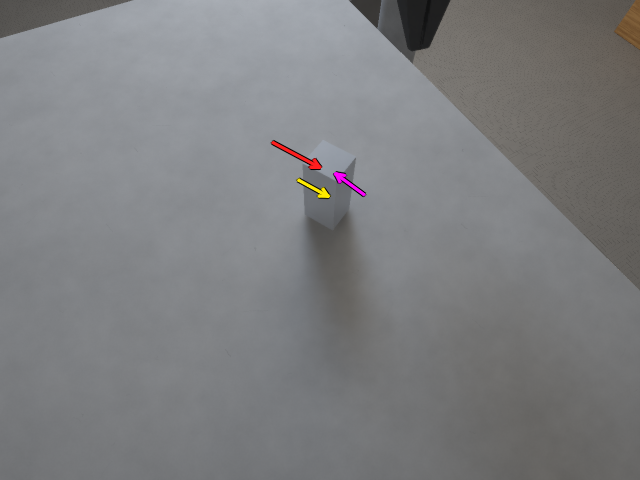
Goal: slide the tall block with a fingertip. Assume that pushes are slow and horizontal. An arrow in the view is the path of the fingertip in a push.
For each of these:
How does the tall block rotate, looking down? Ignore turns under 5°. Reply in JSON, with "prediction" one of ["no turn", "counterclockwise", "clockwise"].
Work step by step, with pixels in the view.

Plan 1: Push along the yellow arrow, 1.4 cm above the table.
Center of mass: [328, 188]
Path: [298, 180] to [328, 196]
Looking along the push, its line passes 0.6 cm left of the center of mass.
Pushing on the left turns it clockwise.
Answer: {"prediction": "clockwise"}
